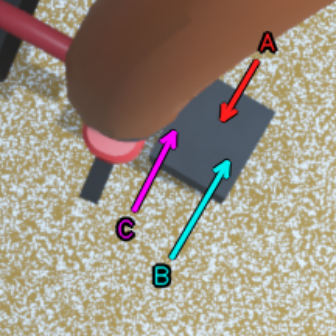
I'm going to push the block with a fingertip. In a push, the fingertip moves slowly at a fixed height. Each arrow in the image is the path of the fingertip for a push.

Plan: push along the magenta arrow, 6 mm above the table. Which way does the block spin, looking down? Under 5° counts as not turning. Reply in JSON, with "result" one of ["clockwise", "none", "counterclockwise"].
{"result": "clockwise"}
